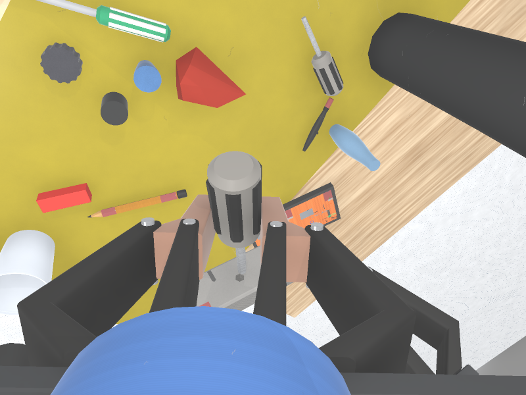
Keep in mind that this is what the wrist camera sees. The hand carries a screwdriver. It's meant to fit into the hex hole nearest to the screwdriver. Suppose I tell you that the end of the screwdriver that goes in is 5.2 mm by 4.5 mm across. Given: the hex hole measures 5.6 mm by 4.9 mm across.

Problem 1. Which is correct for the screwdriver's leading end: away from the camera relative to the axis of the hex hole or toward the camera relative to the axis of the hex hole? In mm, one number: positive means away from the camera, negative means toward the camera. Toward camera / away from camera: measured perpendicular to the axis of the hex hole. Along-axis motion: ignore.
2.4
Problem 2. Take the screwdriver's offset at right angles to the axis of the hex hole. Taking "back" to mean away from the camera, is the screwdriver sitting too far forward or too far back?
too far back
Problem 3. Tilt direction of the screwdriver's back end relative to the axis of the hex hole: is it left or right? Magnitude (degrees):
1° left
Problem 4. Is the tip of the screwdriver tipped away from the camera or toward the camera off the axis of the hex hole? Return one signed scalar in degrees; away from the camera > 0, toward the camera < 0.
6
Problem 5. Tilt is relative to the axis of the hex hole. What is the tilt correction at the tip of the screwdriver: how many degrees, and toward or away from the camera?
6° toward the camera
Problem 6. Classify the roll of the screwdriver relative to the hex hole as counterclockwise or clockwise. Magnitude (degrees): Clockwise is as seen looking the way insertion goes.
Hard to tell from this view: probably between 28° clockwise and 3° counterclockwise. I'd look again from closer, or from another side.
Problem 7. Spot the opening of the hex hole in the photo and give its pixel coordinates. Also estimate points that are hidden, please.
(239, 277)
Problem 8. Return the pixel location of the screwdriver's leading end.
(242, 270)
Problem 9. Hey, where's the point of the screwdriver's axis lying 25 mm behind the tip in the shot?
(240, 249)
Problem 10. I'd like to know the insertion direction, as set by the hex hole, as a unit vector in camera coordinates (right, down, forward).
[-0.02, 0.69, 0.72]
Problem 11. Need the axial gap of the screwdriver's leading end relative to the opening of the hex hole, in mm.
3.3
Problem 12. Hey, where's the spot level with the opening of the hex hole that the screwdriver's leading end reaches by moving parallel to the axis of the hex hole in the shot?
(242, 273)
